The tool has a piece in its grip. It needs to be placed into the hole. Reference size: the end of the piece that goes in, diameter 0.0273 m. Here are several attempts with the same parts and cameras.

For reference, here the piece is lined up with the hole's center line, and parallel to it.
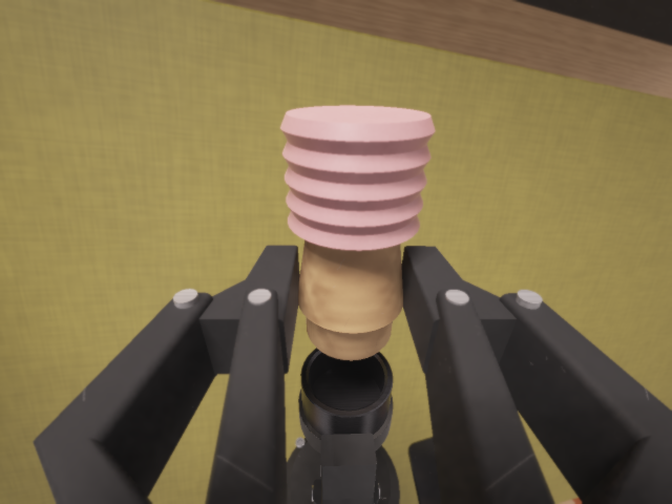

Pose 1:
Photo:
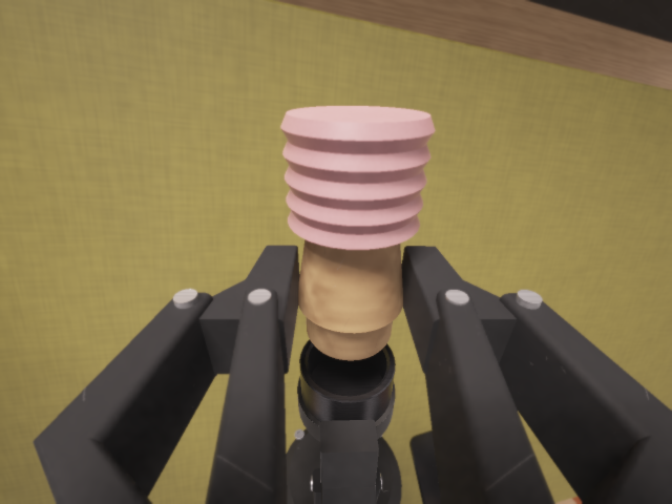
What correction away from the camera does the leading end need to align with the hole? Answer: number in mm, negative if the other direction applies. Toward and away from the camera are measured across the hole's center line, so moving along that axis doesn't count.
0.0
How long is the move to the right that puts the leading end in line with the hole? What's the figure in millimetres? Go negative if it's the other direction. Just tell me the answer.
0.0
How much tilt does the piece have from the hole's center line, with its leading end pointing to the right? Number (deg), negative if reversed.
0.0
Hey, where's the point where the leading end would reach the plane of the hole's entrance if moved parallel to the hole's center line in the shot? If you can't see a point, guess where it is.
(347, 358)

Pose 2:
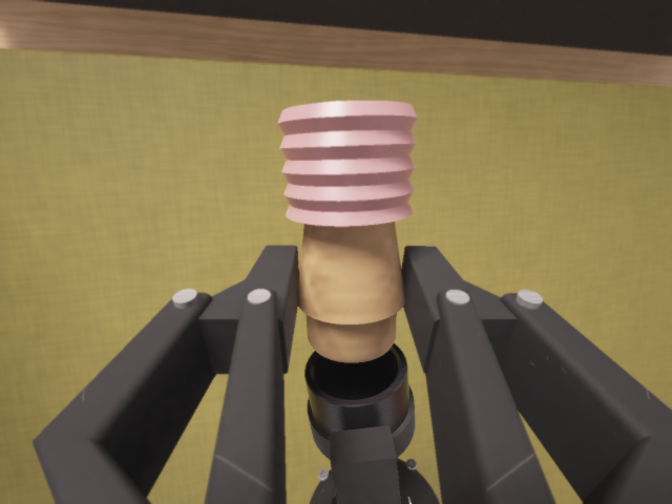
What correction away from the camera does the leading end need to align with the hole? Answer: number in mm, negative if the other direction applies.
0.0
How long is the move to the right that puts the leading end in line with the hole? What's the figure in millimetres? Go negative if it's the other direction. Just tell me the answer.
0.0
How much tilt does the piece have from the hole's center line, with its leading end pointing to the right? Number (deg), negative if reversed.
-5.5
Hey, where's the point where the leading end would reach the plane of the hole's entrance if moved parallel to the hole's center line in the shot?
(355, 363)

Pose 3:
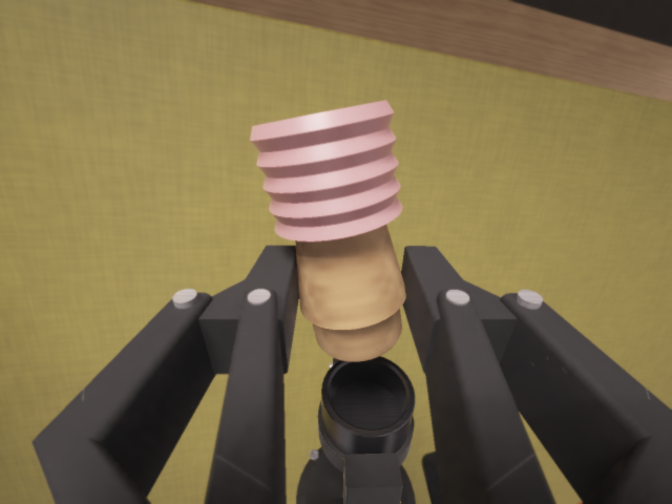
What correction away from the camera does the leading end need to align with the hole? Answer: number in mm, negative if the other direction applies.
-1.1
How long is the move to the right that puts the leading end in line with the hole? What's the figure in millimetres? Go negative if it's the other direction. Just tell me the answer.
4.6
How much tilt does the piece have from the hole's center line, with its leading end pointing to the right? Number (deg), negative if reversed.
11.4
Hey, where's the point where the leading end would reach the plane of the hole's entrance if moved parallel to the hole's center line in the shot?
(355, 385)

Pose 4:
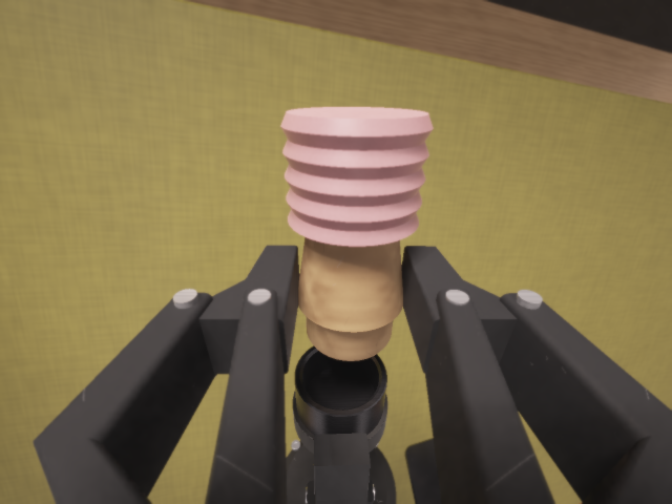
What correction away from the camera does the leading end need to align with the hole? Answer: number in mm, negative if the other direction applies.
0.6
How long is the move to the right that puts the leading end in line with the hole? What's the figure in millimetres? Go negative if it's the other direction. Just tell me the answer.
-2.2
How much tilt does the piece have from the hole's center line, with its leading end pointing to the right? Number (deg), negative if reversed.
0.1
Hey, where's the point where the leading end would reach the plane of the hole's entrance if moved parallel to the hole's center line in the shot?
(347, 373)

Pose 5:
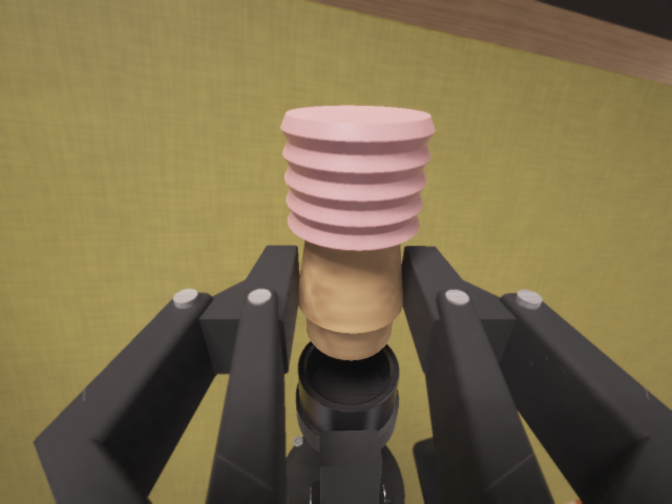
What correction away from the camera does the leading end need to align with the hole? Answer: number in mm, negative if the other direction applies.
-5.2
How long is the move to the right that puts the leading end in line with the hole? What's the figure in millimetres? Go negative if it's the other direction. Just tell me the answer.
0.4
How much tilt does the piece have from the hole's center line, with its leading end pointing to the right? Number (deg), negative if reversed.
0.0
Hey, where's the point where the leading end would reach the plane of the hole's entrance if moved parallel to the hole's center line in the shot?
(347, 350)

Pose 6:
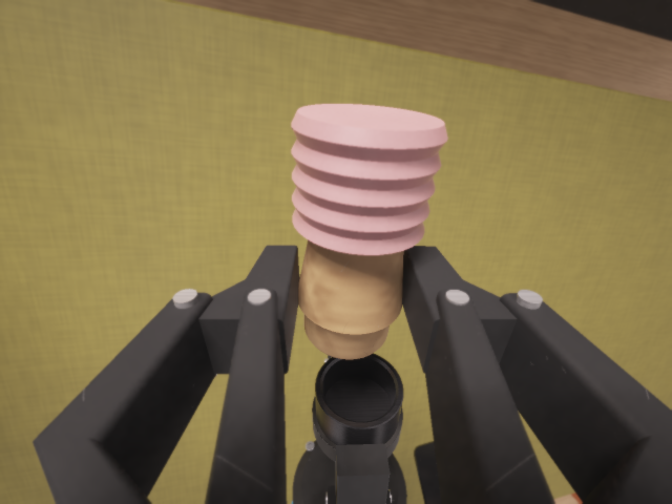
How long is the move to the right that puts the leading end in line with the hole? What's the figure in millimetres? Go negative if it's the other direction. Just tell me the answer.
5.8
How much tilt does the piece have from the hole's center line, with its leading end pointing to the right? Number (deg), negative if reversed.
-3.2
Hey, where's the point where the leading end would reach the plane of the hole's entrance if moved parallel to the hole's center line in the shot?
(343, 383)

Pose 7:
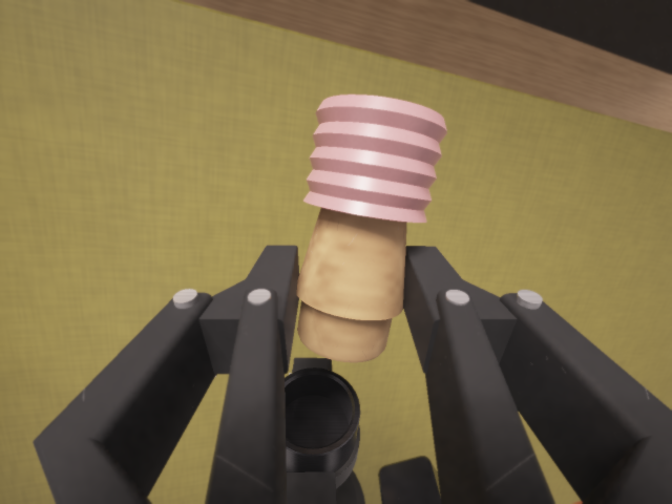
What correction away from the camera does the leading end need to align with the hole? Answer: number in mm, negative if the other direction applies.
-1.2
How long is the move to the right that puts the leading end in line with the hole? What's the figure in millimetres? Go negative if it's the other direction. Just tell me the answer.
-7.2
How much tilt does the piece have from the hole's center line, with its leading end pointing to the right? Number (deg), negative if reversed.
-4.9
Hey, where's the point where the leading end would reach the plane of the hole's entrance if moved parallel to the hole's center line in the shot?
(334, 404)
